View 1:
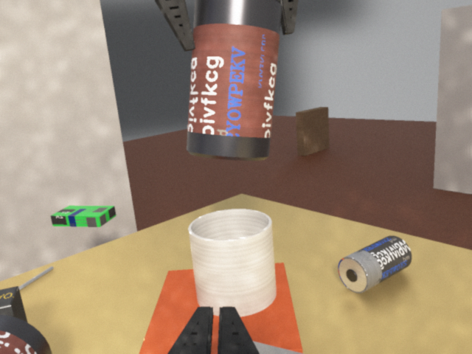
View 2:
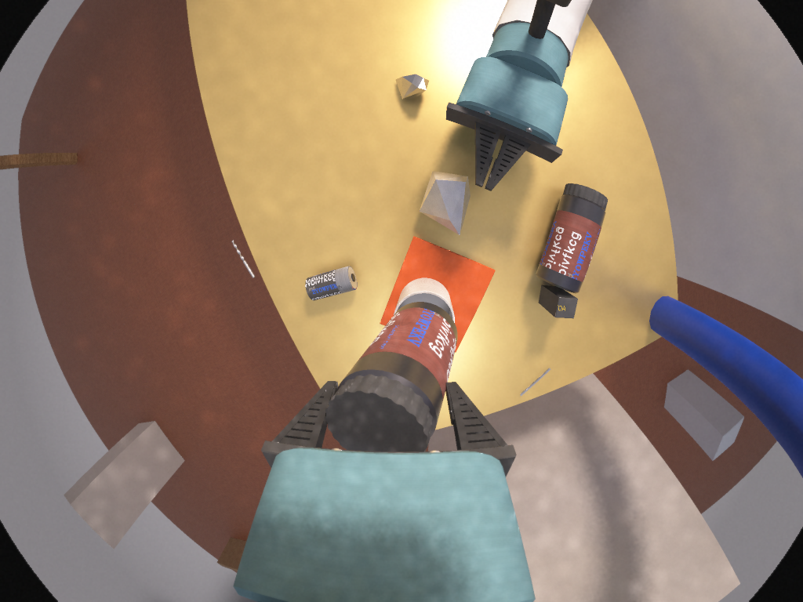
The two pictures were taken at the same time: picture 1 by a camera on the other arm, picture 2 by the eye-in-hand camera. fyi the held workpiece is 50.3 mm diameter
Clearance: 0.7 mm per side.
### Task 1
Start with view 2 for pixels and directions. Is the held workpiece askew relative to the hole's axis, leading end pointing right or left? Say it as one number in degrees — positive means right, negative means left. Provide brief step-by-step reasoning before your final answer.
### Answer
Leading end at (423, 333)
50 mm back along its center line: (405, 371)
If it were straight, that would be at (421, 368)
The difference has a component of 16.6 px left
At about 1.75 px/mm, that's 16.6 / 1.75 = 9.5 mm
Its rear end leans asin(9.5 / 50) = 11° that way, so its leading end points right
=> 11
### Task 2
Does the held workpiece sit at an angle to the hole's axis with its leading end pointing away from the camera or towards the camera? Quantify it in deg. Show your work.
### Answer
Leading end at (423, 333)
50 mm back along its center line: (405, 371)
If it were straight, that would be at (421, 368)
The difference has a component of 4.2 px away from the camera
At about 1.49 px/mm, that's 4.2 / 1.49 = 2.8 mm
Its rear end leans asin(2.8 / 50) = 3° that way, so its leading end points towards the camera
=> 3 degrees towards
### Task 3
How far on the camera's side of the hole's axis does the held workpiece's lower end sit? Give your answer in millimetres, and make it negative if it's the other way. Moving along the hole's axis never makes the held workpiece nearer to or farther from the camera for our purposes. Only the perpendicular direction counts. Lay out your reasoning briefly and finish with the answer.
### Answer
View 2: leading end at (423, 333), hole at (424, 321)
View 1: leading end at (227, 155), hole at (229, 223)
Let g be the gap along the axis, d the offset away from view 2's camera, and s the offset to the right in view 2
s ≈ 0.0 mm
In view 2 it looks 8.9 mm out along the axis: 0.36 g + 0.93 d = 8.9
In view 1 it looks 40.9 mm out along the axis: 0.93 g + 0.35 d - 0.1 s = 40.9
Solving: g = 47.3 mm, d = -8.7 mm
=> 8.7
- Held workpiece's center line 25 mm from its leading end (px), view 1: (230, 114)
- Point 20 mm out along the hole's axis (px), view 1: (227, 194)
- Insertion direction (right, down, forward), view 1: [0.09, 0.96, 0.27]
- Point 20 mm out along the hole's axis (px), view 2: (423, 329)
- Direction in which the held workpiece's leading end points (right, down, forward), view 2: [0.27, -0.32, 0.91]
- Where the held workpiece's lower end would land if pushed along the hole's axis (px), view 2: (424, 311)
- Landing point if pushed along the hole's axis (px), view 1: (234, 227)
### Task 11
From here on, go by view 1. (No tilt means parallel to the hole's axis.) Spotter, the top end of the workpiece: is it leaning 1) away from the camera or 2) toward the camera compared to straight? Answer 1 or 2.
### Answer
1
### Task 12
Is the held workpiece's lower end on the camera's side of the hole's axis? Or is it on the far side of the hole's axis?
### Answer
Camera's side
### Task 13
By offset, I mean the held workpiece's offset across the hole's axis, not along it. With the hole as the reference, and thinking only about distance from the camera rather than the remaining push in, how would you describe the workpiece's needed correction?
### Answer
Further from the camera
